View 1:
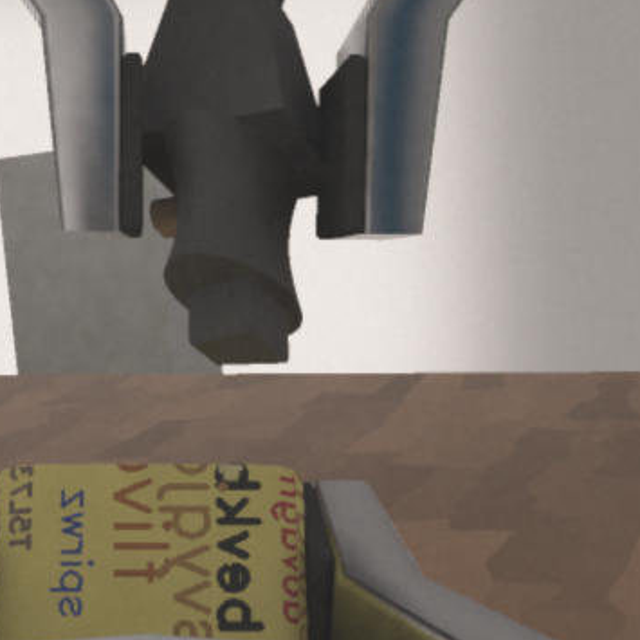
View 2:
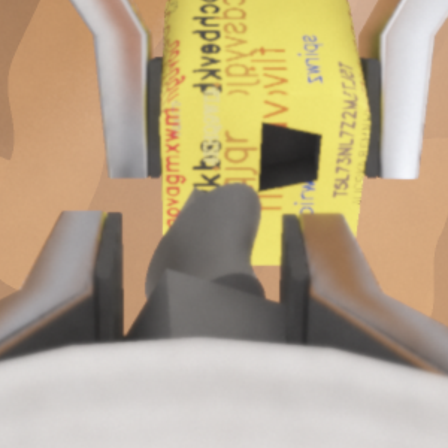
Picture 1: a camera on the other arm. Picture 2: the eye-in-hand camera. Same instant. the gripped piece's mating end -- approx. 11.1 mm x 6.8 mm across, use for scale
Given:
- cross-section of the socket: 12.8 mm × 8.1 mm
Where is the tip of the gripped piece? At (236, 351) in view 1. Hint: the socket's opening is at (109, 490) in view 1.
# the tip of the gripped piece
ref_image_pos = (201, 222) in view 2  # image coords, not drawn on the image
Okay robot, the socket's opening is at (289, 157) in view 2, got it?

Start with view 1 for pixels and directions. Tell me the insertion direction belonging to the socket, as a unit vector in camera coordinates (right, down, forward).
[0.00, 0.95, -0.30]

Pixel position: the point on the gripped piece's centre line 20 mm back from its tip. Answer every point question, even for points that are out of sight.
(234, 158)

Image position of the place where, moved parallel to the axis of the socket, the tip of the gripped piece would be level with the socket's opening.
(239, 488)

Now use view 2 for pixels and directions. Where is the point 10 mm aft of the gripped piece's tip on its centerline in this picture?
(201, 282)

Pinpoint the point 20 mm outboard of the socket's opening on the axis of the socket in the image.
(300, 268)

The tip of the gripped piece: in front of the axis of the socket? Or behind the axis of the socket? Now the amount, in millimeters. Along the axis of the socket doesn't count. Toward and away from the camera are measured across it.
2 mm in front

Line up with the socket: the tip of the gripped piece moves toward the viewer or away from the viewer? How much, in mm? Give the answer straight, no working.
2 mm away

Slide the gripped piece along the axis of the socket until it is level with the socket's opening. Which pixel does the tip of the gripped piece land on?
(201, 152)

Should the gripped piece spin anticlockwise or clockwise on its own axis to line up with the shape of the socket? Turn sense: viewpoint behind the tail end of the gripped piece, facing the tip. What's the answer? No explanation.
anticlockwise

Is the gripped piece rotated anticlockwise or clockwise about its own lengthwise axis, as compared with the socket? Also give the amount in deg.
23° clockwise

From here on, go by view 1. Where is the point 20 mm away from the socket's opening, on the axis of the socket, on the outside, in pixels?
(111, 287)
